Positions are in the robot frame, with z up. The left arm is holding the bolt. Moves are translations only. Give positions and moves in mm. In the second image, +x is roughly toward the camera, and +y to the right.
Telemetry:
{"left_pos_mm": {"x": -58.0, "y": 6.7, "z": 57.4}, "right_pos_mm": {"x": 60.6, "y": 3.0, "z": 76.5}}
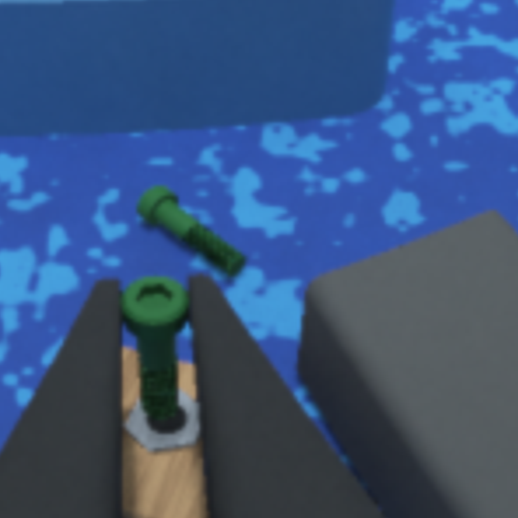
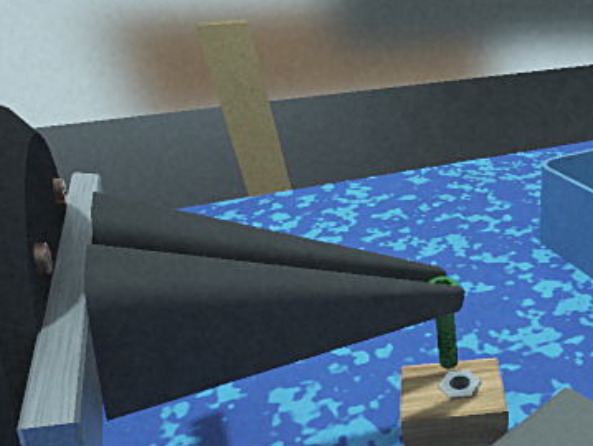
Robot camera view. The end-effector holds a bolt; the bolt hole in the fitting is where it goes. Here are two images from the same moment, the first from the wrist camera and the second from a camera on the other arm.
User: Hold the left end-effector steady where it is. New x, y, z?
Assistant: {"x": -58.0, "y": 6.7, "z": 57.4}
